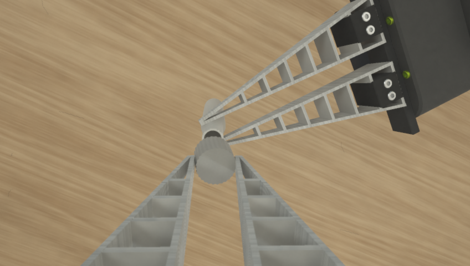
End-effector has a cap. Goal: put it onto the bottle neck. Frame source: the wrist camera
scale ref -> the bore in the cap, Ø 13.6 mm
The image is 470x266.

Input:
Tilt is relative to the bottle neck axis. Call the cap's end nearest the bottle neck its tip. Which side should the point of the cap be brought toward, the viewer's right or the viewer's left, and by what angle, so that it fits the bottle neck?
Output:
The viewer's right, 7°
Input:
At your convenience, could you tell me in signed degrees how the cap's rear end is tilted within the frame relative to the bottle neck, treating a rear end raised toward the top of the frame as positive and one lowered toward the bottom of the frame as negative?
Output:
-7°
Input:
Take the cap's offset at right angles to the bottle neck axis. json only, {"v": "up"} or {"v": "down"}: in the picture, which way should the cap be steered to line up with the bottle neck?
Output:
{"v": "up"}
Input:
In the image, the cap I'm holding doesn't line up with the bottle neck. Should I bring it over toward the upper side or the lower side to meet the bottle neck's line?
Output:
upper
